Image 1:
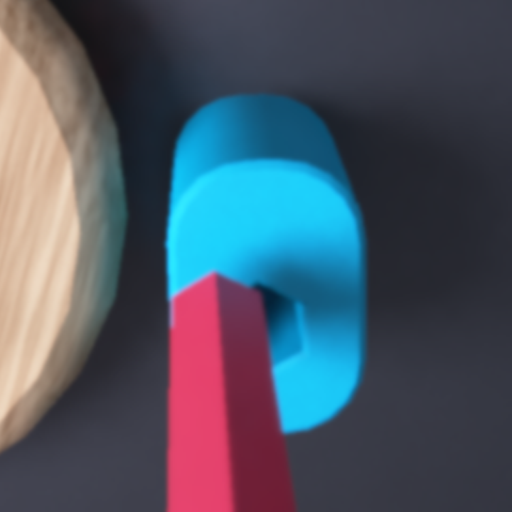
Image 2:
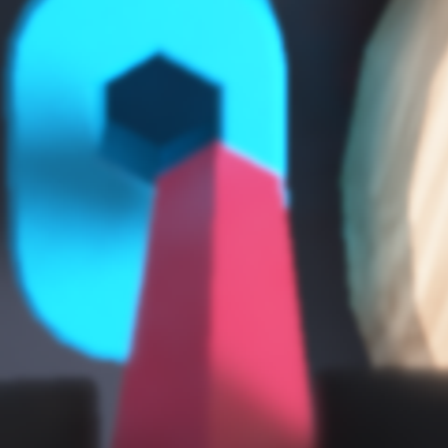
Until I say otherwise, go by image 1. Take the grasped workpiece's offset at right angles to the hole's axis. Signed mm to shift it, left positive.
-5.2 mm

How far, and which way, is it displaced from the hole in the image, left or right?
5.2 mm left

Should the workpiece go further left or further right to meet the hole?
right

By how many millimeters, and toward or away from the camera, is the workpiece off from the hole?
6.4 mm toward the camera.

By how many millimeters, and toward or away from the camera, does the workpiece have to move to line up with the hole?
6.4 mm away from the camera.

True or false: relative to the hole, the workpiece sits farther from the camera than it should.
False
